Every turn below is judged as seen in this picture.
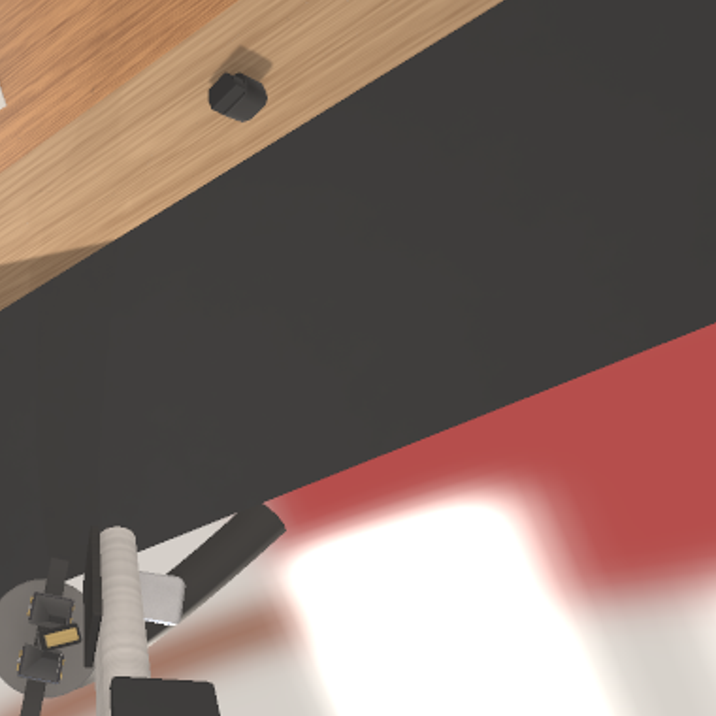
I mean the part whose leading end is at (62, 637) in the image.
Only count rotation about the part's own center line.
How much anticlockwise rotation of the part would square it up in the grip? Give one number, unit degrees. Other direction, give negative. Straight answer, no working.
-25
